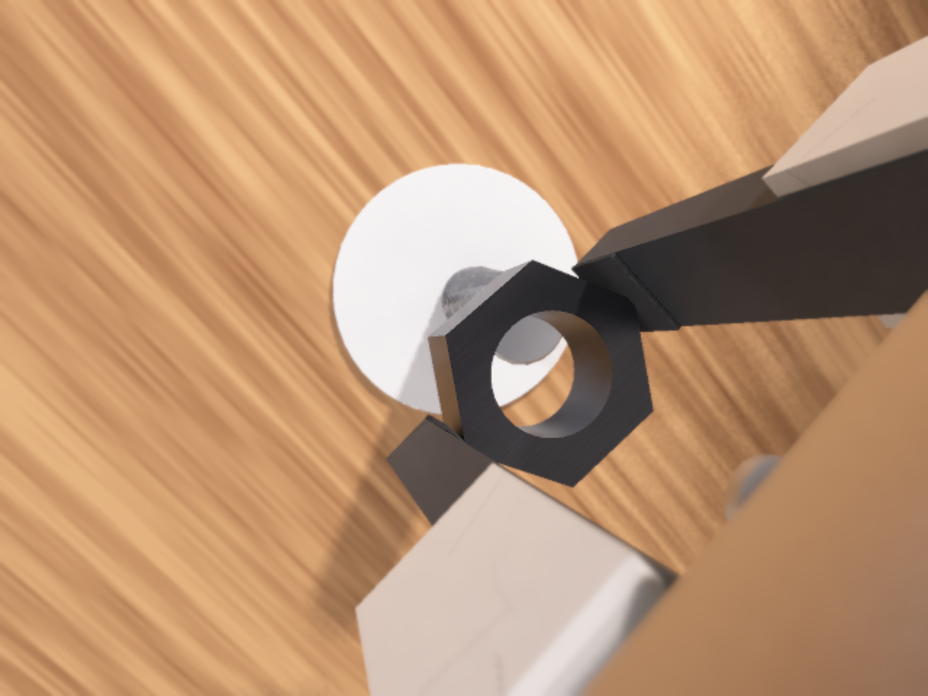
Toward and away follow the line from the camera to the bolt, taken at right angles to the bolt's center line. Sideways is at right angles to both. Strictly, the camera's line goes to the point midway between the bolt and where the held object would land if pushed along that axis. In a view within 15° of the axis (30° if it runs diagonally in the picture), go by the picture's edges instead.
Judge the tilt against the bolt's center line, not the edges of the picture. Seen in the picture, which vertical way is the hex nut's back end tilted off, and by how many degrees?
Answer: Up, 8.6°
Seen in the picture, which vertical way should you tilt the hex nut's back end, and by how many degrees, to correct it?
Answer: Down, 8.6°
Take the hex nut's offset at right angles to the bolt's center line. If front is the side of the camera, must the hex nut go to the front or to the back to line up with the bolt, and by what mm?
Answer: To the back, 3.8 mm.
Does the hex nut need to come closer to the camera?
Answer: No.
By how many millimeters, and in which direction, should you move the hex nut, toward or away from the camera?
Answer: 3.8 mm away from the camera
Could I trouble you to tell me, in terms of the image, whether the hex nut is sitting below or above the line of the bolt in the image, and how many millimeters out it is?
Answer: Below, 10.7 mm
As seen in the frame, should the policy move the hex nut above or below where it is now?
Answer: Above
